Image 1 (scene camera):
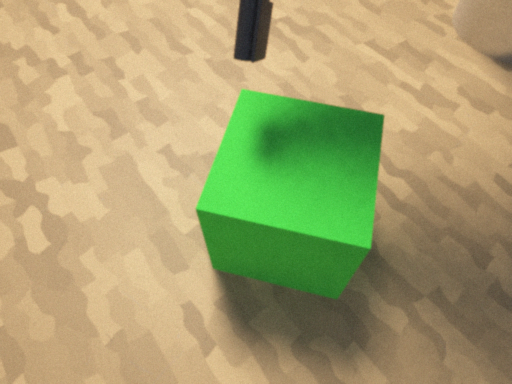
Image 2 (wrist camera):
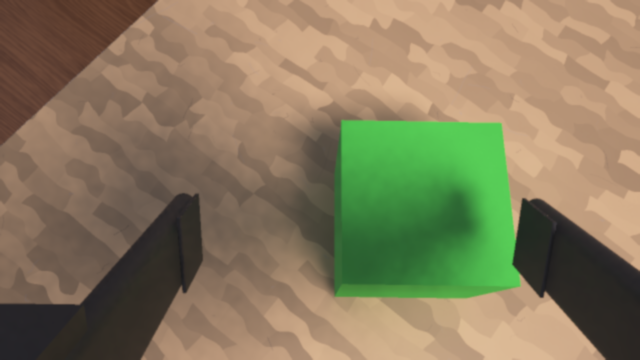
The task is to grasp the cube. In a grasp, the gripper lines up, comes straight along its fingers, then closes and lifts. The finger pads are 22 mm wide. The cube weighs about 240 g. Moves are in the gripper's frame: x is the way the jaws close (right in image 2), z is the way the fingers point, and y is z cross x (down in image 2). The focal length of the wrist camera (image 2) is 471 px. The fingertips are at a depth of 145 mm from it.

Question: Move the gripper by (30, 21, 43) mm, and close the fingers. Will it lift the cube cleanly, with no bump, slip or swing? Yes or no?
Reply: Yes

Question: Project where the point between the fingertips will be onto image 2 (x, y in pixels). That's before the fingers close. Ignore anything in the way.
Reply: (422, 237)

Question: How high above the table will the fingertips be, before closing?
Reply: 45 mm

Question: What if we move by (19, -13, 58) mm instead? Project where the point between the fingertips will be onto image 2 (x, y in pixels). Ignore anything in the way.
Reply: (394, 147)

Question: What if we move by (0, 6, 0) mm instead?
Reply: (358, 247)

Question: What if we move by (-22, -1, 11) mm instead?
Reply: (289, 211)

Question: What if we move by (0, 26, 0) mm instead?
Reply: (356, 304)
